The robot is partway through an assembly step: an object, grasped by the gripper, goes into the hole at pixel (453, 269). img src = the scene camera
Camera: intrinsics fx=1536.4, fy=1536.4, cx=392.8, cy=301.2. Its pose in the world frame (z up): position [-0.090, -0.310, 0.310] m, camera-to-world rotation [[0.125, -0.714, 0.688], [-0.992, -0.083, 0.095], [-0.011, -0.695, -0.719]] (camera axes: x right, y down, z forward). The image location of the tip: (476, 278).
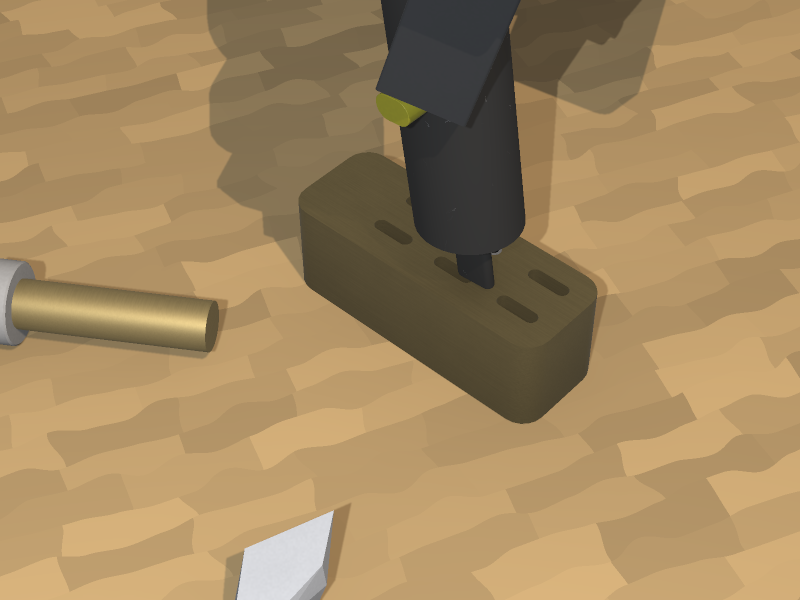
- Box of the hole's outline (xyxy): [434, 256, 473, 282]
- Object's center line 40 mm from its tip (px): (461, 155)
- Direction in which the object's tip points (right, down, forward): [0.12, 0.73, 0.67]
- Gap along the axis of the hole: 1.3 mm
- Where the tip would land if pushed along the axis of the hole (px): (476, 282)

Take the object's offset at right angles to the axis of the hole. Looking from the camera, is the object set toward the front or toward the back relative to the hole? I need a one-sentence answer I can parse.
It is set toward the front.

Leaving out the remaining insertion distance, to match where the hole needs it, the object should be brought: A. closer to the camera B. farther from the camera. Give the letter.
B

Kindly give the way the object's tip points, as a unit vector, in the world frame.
[-0.04, -0.12, -0.99]

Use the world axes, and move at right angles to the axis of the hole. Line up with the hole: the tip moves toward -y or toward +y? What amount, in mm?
+y, 6.2 mm

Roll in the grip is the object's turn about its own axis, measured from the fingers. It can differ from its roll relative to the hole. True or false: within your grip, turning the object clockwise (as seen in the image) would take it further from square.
True

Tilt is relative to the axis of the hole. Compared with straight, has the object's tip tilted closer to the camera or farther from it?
Closer to the camera.

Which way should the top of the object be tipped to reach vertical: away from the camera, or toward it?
toward

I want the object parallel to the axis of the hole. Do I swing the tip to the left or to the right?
Left

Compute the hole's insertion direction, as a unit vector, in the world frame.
[0.00, 0.00, -1.00]
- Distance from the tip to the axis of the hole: 7.4 mm
